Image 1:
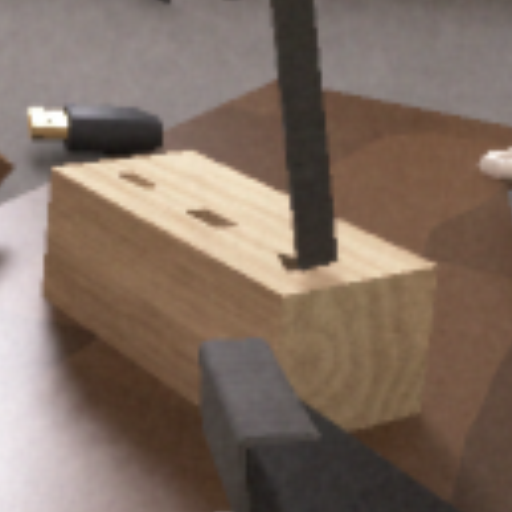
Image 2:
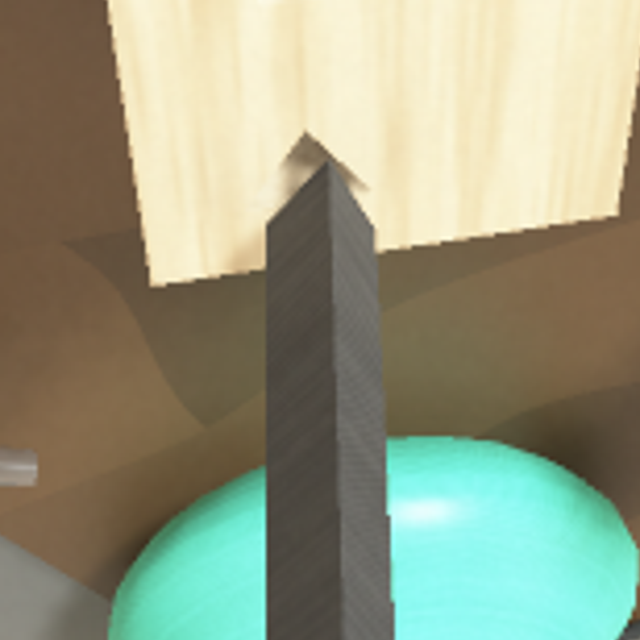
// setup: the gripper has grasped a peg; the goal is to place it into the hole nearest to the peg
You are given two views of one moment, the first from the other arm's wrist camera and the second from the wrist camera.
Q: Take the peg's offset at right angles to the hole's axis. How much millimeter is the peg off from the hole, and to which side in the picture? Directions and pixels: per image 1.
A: 2 mm to the right

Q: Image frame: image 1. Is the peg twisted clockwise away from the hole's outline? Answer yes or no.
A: Yes

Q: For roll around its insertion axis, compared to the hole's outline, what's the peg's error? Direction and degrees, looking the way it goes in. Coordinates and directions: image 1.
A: Clockwise 7°

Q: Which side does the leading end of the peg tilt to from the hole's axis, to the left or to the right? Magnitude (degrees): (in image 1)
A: 11 deg right

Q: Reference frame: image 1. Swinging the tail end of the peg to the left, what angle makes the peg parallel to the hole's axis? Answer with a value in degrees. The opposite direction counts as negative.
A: -11

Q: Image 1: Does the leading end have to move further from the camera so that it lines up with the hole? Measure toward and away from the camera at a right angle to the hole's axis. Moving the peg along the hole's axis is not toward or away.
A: Yes

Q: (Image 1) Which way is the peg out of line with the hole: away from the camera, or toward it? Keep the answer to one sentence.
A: It is out of line toward the camera.

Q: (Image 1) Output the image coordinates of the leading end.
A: x=310, y=263

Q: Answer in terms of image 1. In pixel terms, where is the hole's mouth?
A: x=297, y=263

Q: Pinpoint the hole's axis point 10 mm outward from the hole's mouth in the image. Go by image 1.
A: x=303, y=201

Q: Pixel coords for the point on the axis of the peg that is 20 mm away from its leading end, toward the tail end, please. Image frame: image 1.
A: x=298, y=137

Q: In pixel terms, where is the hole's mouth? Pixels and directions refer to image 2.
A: x=307, y=178

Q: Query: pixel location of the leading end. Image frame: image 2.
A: x=323, y=203

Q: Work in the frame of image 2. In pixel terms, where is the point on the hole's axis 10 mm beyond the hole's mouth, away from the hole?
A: x=333, y=303

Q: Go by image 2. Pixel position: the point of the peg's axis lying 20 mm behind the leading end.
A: x=329, y=445

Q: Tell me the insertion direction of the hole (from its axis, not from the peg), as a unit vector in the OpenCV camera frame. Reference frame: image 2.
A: [-0.12, -0.82, 0.56]

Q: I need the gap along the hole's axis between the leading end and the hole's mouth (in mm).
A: 1

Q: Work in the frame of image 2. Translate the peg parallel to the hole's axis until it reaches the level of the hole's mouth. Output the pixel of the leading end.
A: x=321, y=196

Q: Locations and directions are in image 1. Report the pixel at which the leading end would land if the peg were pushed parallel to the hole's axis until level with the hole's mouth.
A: x=310, y=267

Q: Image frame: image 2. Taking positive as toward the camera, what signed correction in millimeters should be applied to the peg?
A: +2 mm
